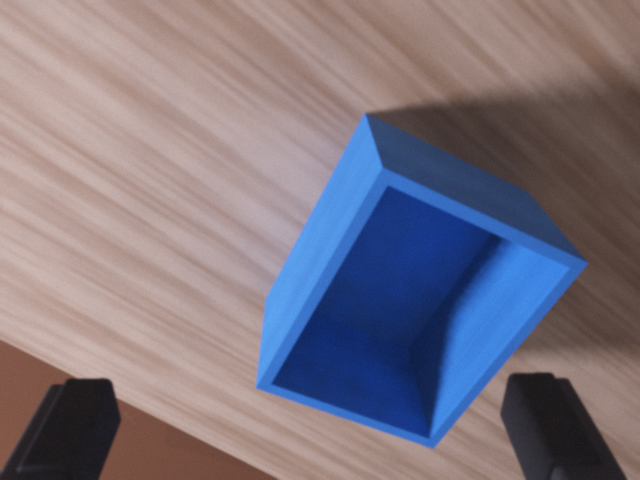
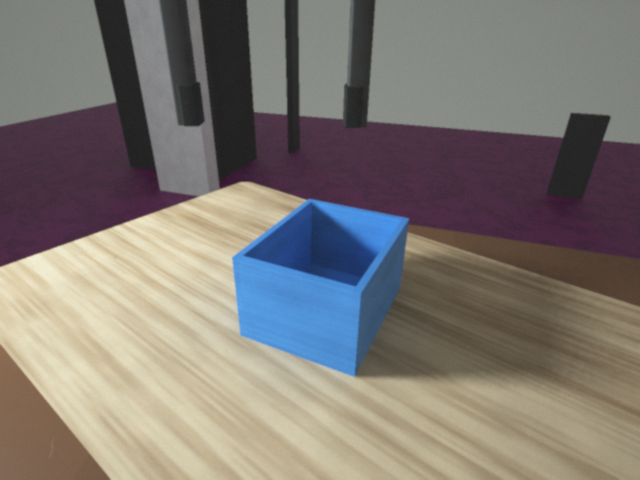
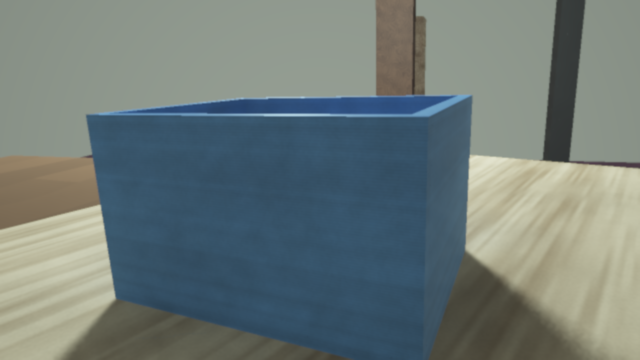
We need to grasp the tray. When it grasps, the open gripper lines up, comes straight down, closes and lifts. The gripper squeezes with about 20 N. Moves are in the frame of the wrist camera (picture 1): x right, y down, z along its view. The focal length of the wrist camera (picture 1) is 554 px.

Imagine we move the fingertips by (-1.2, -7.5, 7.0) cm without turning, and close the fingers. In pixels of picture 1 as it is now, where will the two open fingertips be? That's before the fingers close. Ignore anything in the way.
(157, 118) and (400, 117)

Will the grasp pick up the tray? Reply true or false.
false
